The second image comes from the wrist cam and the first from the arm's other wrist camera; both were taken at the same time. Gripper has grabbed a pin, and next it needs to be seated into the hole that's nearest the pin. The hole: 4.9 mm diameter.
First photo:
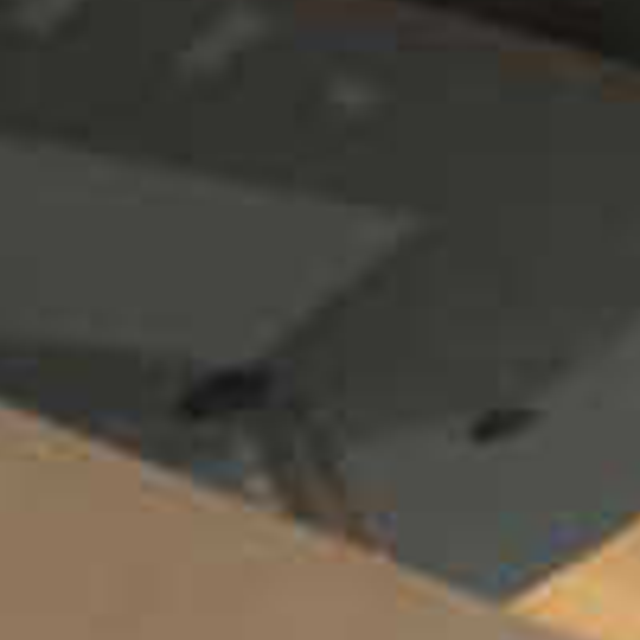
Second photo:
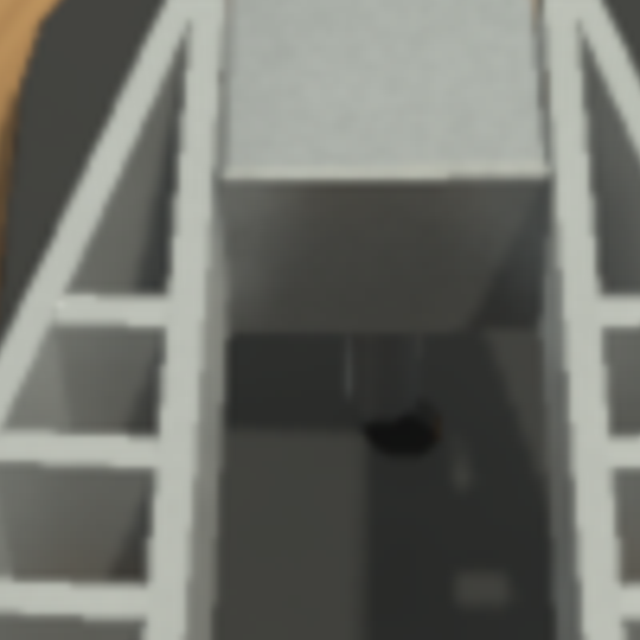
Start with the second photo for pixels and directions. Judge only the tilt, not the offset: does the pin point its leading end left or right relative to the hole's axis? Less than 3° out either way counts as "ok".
Right
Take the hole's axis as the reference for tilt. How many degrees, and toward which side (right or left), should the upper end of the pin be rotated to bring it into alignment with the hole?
5.3° to the right
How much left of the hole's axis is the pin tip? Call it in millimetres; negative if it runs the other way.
1
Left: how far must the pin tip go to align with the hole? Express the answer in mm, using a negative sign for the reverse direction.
-1
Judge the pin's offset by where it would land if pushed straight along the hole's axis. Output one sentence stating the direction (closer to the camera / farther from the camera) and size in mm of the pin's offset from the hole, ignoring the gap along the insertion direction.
The pin is 1 mm farther from the camera.
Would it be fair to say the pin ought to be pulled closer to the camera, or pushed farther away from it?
pulled
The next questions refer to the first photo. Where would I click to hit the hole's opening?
[224, 394]
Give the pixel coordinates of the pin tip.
[270, 419]
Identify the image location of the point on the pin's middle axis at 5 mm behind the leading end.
[310, 509]
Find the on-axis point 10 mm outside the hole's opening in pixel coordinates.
[290, 586]
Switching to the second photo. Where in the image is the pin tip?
[383, 395]
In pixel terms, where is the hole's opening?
[402, 425]
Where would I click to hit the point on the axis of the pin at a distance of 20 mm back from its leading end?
[383, 211]
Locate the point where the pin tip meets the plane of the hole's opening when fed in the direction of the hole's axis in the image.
[380, 411]
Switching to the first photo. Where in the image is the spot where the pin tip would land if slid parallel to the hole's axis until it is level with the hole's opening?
[257, 381]
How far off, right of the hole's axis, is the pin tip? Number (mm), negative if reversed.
2
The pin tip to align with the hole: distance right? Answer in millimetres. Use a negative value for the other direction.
-2
